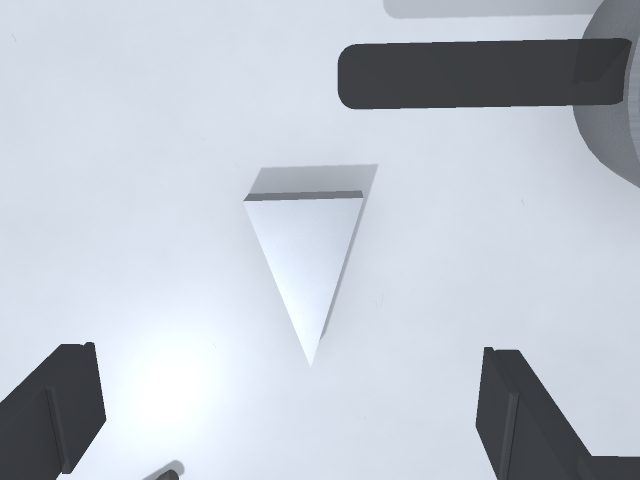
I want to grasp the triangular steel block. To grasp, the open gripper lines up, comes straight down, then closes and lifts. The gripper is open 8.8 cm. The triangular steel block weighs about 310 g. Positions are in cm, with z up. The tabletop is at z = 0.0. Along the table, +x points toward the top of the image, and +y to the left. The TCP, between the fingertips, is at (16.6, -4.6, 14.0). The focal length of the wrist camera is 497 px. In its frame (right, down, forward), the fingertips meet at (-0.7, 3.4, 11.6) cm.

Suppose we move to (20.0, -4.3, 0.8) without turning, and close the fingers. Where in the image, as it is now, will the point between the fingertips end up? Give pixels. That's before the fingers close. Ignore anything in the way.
(304, 155)

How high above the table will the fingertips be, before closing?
0.8 cm

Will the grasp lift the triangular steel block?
No

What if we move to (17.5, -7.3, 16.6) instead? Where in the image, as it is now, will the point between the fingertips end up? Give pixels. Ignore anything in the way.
(429, 426)

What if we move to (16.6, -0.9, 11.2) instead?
(169, 326)

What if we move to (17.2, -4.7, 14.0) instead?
(293, 359)

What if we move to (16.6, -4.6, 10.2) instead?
(299, 311)

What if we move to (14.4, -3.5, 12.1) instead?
(257, 410)

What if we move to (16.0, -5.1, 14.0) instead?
(308, 405)

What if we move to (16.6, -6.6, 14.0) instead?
(375, 385)
